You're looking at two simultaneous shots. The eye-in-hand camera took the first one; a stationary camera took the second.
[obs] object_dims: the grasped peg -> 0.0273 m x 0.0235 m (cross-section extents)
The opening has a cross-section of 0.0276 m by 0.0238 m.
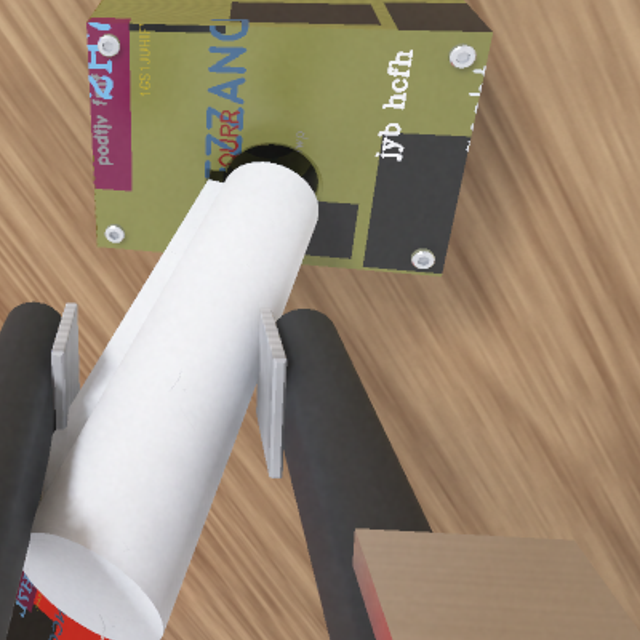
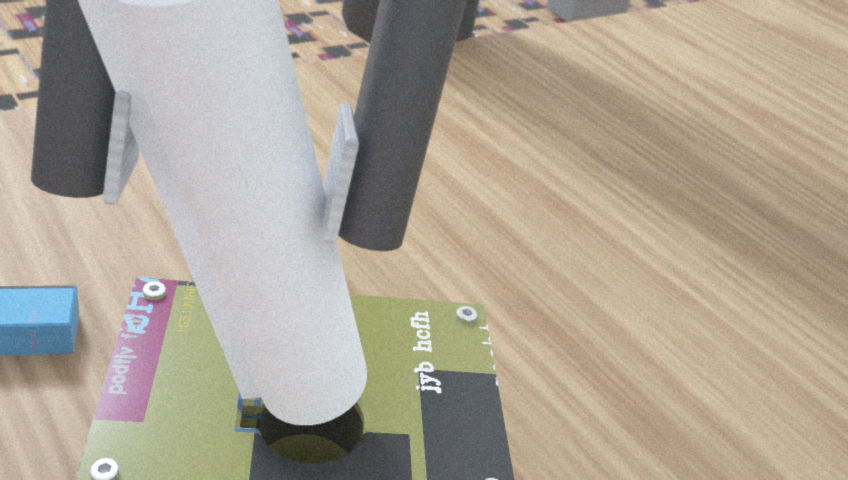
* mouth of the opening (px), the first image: [270, 187]
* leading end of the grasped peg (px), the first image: [269, 203]
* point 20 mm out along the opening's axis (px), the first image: [271, 230]
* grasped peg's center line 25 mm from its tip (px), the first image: [238, 268]
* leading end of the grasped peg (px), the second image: [313, 379]
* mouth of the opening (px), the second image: [312, 417]
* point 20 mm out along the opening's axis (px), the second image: [320, 354]
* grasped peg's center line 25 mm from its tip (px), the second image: [290, 303]
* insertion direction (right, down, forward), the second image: [-0.15, 0.79, 0.59]
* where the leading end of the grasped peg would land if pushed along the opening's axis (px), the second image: [309, 411]
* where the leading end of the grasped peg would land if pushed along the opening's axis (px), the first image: [268, 181]
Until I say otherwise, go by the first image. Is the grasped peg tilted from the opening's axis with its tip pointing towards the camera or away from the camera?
towards
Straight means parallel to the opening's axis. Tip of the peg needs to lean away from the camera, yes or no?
Yes
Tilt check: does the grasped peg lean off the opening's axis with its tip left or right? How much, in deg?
16° right
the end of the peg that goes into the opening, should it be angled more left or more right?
left
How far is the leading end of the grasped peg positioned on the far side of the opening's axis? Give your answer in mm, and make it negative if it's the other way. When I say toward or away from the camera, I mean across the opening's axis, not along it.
-2
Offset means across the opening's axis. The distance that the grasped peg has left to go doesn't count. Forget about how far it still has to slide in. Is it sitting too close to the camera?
Yes
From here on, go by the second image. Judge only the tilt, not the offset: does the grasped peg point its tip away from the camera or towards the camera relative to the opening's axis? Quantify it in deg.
7° away
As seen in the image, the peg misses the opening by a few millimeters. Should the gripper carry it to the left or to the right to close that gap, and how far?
To the right, 1 mm
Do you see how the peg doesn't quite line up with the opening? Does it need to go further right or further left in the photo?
It needs to go further right.
